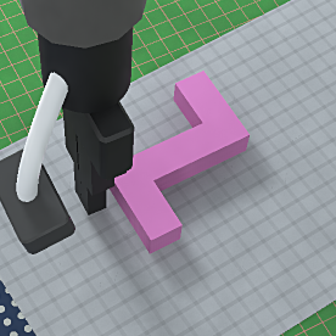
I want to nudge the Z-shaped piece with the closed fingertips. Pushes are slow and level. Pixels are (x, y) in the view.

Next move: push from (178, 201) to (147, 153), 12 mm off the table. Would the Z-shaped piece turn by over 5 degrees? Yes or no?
Yes

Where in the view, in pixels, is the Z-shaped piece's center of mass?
(177, 159)

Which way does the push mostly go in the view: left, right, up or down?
up
